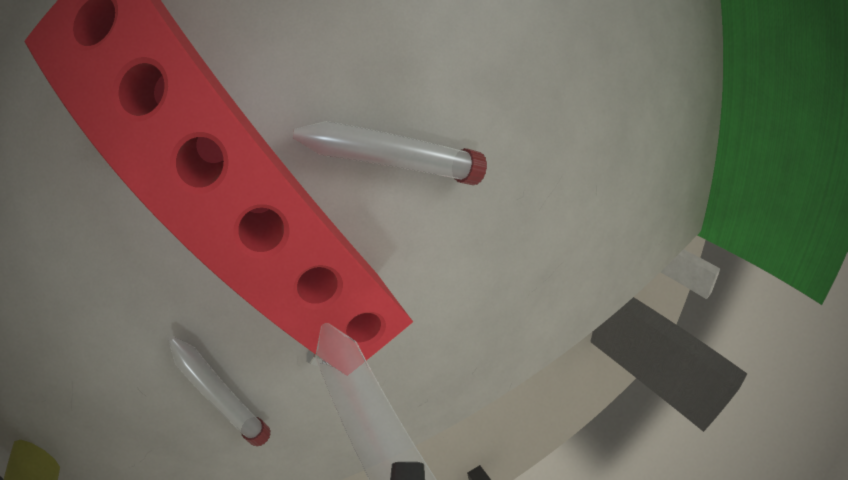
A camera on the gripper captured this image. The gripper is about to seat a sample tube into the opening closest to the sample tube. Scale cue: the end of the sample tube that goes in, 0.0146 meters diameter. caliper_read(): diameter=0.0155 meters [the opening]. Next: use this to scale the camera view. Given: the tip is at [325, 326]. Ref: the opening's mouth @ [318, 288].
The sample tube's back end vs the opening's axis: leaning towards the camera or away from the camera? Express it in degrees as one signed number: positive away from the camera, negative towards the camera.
5

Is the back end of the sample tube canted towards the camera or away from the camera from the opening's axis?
away

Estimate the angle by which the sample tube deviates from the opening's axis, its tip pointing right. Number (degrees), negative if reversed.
-1

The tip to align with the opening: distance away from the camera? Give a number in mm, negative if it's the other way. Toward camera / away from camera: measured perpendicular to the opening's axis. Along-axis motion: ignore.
-9

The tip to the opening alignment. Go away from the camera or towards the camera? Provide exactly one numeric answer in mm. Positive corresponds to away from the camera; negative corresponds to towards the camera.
-9

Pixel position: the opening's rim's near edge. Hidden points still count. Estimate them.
[312, 270]

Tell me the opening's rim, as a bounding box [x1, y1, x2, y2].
[297, 269, 338, 305]

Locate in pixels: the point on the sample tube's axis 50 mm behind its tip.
[385, 449]

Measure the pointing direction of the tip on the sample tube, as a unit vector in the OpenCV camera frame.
[-0.48, -0.47, 0.74]

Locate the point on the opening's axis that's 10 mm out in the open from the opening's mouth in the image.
[324, 303]

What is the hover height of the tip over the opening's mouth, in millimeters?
11 mm

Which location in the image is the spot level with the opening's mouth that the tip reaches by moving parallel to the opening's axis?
[318, 309]

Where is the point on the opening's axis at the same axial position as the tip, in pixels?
[325, 305]

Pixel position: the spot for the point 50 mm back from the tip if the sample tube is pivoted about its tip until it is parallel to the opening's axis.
[378, 444]
